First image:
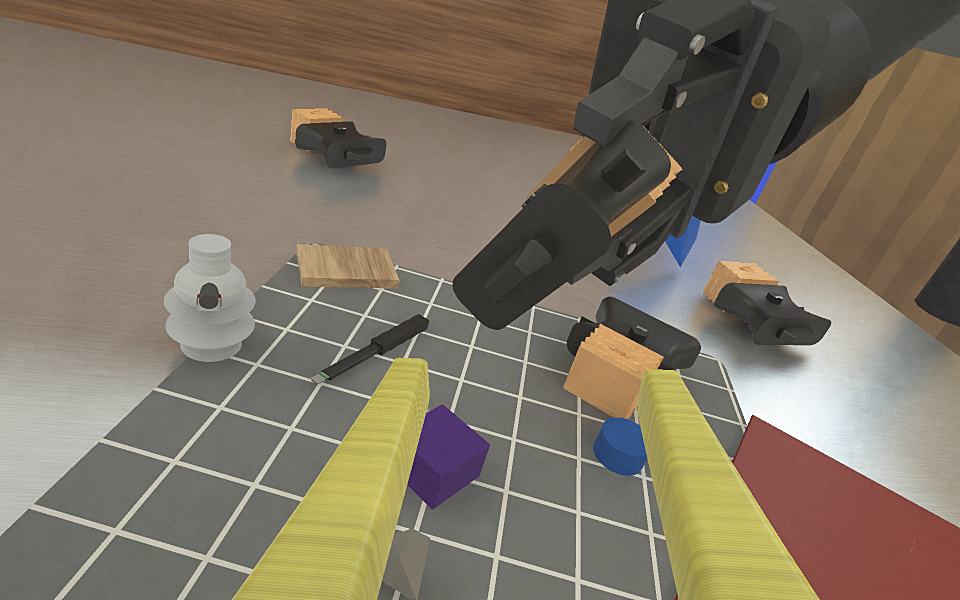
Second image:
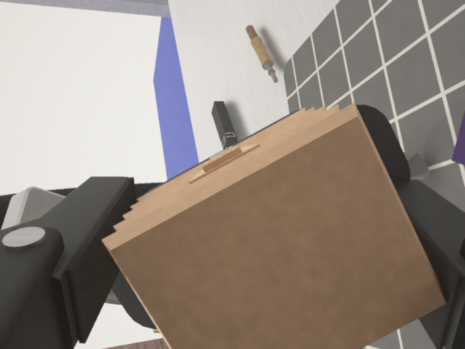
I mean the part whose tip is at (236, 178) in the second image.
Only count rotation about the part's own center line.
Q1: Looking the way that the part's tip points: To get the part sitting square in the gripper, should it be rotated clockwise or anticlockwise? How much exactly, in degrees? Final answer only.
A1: Clockwise, 28.7°

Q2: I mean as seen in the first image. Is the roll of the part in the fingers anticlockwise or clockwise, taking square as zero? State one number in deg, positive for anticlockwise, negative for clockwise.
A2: -28.7

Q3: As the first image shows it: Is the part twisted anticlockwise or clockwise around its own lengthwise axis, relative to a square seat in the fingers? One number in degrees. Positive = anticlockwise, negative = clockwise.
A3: -28.7

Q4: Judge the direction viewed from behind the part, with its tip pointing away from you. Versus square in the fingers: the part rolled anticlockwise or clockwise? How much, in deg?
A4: Anticlockwise, 28.7°
